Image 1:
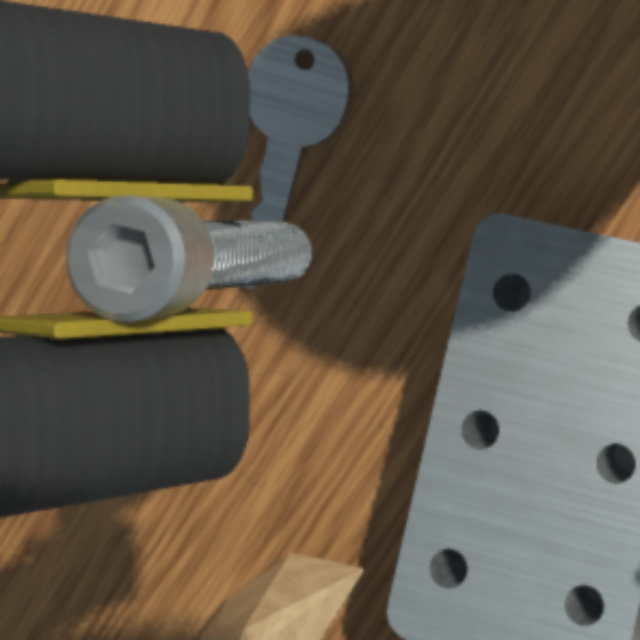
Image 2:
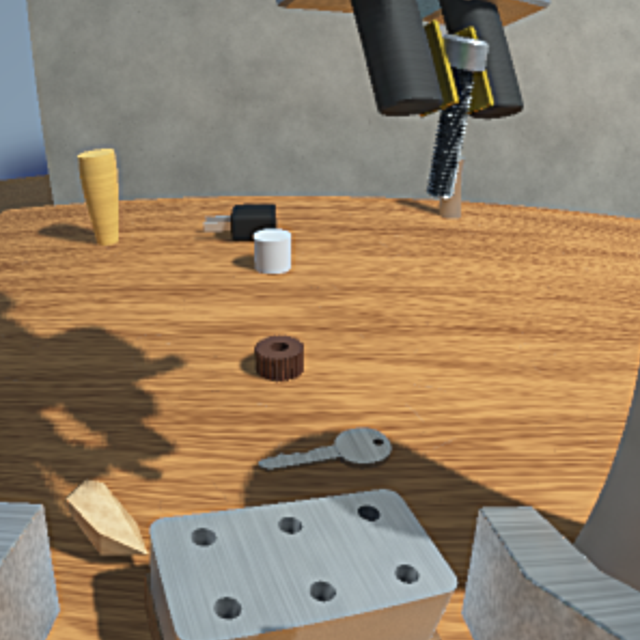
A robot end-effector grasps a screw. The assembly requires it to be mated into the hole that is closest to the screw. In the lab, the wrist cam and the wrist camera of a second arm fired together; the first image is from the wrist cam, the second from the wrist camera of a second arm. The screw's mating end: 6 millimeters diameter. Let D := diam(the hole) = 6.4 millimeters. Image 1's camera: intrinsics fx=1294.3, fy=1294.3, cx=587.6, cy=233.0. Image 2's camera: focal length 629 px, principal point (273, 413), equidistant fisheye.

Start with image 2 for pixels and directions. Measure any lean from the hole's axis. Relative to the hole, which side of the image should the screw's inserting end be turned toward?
Left
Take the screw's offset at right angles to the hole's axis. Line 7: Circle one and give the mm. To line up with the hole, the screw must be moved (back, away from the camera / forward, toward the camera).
Forward, toward the camera, 2.3 mm
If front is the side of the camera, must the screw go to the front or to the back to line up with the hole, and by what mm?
To the front, 2.3 mm.
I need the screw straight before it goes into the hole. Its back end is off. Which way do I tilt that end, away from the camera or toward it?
Away from the camera.
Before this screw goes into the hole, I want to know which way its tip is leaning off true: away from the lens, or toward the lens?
Away from the lens
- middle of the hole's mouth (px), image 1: (511, 292)
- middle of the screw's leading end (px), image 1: (284, 252)
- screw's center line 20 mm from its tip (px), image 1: (198, 255)
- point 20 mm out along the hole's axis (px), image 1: (481, 286)
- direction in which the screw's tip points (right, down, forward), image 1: [0.12, 0.00, 0.99]
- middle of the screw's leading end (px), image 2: (439, 194)
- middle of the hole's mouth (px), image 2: (369, 513)
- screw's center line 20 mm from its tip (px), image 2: (455, 102)
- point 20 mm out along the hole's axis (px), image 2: (385, 454)
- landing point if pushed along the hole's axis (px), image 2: (362, 505)
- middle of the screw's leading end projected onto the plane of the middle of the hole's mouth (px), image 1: (492, 291)
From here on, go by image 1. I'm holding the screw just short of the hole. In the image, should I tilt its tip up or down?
Down
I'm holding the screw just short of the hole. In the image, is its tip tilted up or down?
Up
